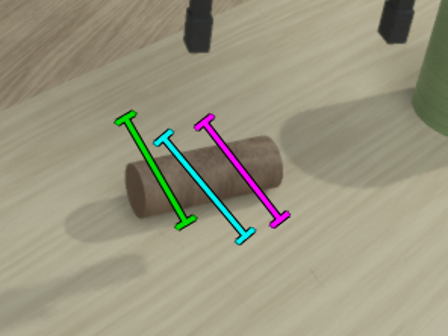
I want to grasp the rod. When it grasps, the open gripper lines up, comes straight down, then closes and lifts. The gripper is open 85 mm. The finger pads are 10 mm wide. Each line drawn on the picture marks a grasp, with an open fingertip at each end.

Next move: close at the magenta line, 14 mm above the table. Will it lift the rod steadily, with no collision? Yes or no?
Yes
